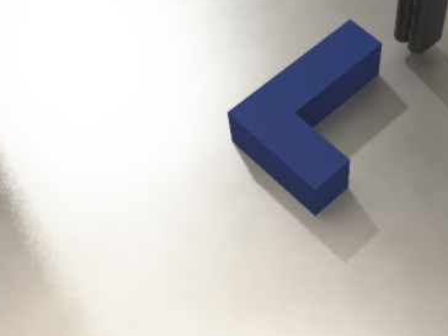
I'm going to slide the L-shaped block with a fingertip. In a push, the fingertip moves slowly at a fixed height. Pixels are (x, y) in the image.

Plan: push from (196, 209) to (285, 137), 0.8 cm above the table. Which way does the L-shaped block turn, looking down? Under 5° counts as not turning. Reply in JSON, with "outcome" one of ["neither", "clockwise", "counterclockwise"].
{"outcome": "neither"}
